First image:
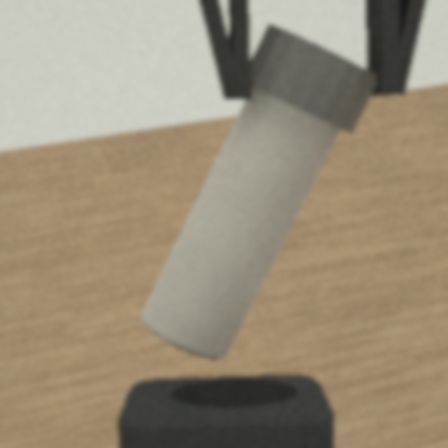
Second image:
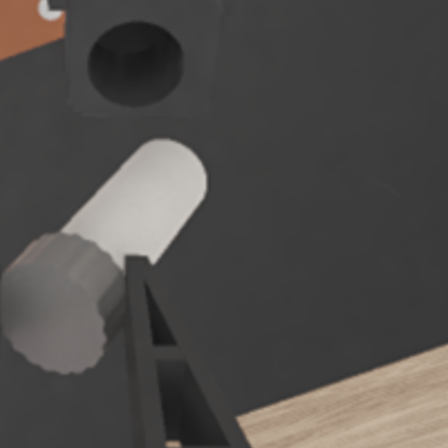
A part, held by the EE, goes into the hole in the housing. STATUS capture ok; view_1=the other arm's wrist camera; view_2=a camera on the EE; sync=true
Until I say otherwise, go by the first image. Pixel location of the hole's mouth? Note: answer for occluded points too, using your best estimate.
[234, 392]

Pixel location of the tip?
[182, 338]

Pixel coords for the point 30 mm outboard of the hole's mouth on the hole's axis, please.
[228, 217]

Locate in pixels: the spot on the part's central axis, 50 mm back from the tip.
[297, 105]

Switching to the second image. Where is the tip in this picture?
[170, 174]

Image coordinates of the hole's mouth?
[135, 65]

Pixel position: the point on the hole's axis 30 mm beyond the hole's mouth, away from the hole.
[146, 136]

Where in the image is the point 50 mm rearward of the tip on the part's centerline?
[75, 286]

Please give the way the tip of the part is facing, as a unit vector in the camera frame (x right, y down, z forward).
[0.47, -0.32, 0.82]

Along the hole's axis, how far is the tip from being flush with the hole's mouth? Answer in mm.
5.0 mm

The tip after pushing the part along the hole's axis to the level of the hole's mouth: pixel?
[167, 162]

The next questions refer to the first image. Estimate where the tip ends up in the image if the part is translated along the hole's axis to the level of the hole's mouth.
[183, 363]

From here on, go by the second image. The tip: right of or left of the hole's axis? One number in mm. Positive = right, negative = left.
3.6

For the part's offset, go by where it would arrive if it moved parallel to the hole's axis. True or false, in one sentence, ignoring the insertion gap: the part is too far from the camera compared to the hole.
True, it is too far from the camera.

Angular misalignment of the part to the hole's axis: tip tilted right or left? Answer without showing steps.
Right

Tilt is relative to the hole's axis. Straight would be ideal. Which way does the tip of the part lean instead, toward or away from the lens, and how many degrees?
Away from the lens, 11.3°
